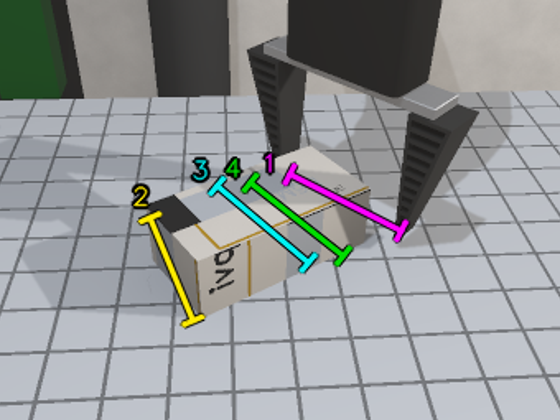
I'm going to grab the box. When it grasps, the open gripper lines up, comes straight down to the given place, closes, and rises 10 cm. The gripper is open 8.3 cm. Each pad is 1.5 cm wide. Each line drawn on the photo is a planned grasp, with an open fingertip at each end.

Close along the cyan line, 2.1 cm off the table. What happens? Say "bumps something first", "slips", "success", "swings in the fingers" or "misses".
success
